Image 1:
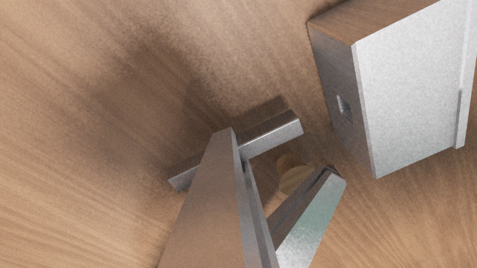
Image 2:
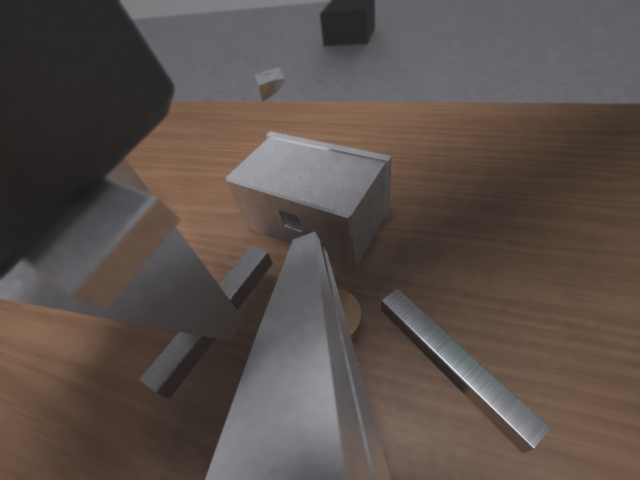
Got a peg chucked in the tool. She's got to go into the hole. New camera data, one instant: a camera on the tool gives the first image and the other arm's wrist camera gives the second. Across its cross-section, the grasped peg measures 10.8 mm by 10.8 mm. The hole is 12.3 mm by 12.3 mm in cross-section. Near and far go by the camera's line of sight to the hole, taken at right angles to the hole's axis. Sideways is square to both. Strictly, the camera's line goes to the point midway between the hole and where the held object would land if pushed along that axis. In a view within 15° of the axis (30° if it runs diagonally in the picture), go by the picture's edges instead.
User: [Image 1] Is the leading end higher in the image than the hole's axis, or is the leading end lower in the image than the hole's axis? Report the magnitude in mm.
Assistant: Higher, 4.8 mm
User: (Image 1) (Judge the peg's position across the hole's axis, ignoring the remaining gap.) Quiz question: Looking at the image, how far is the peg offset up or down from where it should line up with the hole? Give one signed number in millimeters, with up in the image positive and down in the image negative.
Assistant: +4.8 mm
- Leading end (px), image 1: x=297, y=121
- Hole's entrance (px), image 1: x=344, y=109
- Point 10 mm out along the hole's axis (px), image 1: x=326, y=118
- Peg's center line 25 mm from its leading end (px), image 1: x=253, y=141
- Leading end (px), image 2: x=262, y=254
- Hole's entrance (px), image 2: x=290, y=221
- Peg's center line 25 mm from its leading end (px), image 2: x=231, y=293
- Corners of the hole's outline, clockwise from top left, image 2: x=279, y=210, x=298, y=216, x=302, y=231, x=284, y=225
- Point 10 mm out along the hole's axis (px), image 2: x=280, y=234
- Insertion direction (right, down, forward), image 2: [0.49, -0.70, 0.52]
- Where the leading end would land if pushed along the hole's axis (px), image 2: x=287, y=223
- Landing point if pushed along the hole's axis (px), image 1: x=340, y=100
